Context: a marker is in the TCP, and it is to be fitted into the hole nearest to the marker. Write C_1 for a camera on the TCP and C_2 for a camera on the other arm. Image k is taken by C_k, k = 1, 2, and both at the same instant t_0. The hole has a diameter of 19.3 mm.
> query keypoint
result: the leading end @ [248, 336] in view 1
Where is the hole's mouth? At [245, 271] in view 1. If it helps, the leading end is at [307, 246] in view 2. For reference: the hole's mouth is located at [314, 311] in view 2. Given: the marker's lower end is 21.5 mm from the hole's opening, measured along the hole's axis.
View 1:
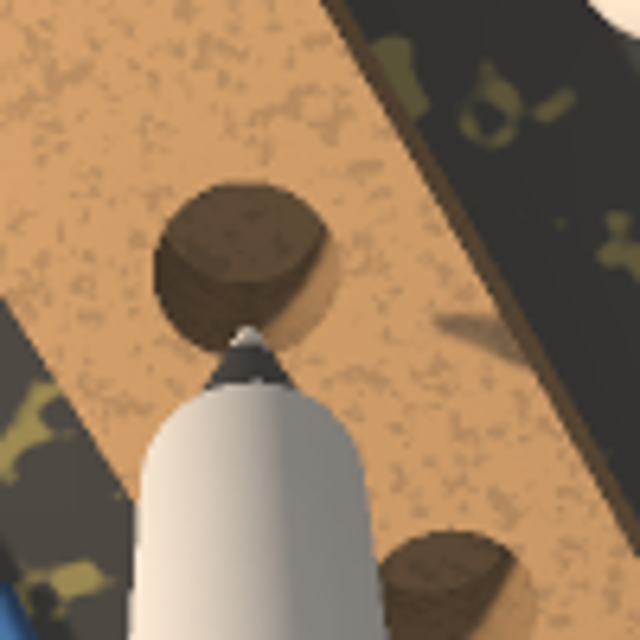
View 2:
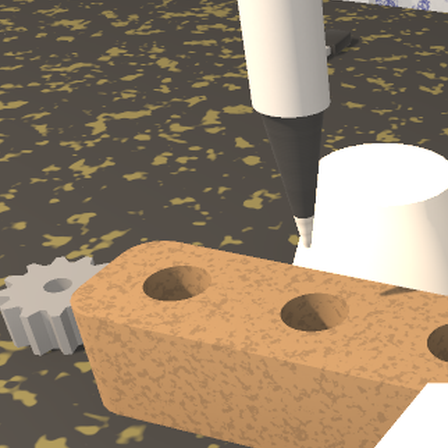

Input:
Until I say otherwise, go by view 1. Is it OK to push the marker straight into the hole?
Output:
Yes. It's lined up and straight, so slide it straight in.

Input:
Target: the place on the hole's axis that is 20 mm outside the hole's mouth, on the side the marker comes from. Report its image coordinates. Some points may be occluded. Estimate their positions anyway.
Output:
[247, 331]

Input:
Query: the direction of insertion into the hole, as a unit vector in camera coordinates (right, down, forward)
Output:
[0.00, -0.43, 0.90]

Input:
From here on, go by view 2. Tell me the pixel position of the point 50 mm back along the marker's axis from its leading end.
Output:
[286, 61]

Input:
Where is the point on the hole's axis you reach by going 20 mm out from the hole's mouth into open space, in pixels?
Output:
[308, 251]

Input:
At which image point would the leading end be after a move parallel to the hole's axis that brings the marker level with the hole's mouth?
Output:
[314, 311]

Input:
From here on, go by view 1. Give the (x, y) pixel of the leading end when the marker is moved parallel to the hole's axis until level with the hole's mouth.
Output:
[245, 271]

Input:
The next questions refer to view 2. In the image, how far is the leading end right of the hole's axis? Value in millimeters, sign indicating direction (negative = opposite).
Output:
0.0
